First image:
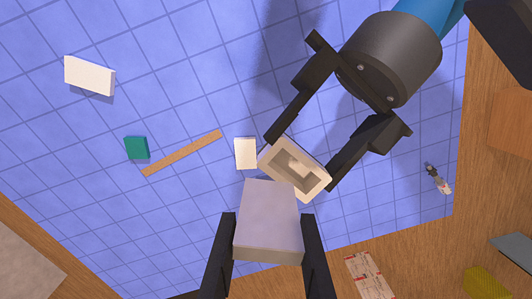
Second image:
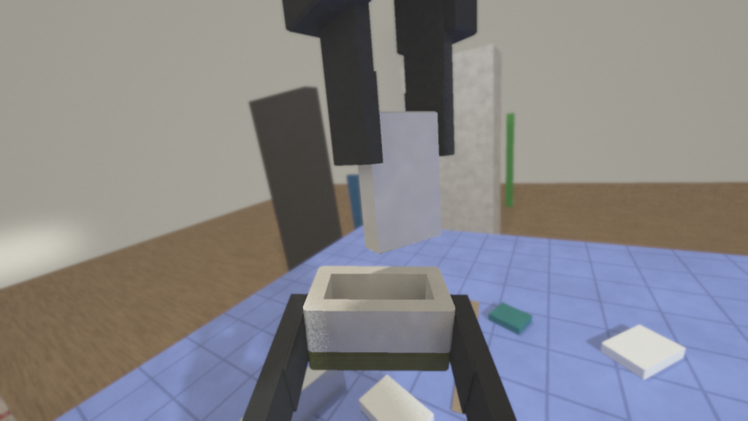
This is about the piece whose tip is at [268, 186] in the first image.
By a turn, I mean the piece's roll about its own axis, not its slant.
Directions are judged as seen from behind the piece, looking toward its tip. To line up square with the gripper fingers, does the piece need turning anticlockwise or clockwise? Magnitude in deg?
Anticlockwise, 8°
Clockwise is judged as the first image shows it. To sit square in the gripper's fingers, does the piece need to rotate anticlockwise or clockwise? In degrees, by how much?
Anticlockwise, 8°
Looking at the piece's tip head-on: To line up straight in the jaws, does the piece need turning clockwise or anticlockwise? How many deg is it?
Clockwise, 8°
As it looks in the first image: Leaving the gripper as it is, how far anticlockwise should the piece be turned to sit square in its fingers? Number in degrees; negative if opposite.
8
